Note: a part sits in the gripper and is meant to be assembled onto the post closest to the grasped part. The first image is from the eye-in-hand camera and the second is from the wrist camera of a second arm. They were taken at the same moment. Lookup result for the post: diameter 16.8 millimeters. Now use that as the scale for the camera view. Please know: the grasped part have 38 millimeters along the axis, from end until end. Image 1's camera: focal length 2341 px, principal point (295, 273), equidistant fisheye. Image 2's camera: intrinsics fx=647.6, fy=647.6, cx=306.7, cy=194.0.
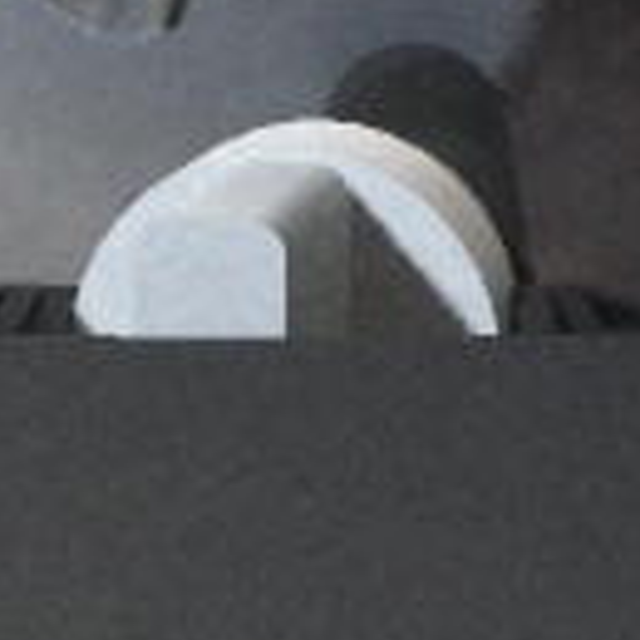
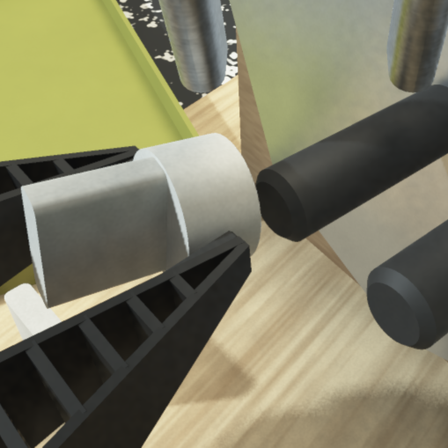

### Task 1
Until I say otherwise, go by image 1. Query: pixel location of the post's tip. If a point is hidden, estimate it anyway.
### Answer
(419, 324)

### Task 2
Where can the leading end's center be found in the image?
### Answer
(320, 317)

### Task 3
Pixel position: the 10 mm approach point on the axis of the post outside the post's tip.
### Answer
(421, 374)

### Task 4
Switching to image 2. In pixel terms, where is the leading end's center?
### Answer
(228, 196)

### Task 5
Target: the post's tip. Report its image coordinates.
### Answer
(273, 210)

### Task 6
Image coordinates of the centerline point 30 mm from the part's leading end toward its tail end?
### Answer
(81, 237)

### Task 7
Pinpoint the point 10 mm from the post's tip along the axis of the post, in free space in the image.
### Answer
(233, 231)

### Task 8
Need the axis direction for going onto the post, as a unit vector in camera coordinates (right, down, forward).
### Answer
[0.76, -0.42, 0.50]

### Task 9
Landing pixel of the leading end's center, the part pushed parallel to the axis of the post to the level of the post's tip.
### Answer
(253, 183)

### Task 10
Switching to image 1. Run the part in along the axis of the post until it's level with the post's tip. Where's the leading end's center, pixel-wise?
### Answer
(323, 287)

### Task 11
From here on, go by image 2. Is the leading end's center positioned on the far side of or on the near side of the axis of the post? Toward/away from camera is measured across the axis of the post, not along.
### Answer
far side

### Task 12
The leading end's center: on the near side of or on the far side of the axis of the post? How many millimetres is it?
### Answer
far side, 2.4 mm

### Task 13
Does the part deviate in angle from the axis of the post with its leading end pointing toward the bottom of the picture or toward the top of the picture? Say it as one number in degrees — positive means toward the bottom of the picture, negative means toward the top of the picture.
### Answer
10

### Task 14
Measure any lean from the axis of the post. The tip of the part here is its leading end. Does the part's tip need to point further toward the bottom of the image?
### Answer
No

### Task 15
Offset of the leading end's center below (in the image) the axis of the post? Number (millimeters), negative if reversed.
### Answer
-6.8

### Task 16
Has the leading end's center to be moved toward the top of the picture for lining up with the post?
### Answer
no

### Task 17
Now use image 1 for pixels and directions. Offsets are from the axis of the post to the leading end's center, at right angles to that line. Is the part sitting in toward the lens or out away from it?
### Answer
in

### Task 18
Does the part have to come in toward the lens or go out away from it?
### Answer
out
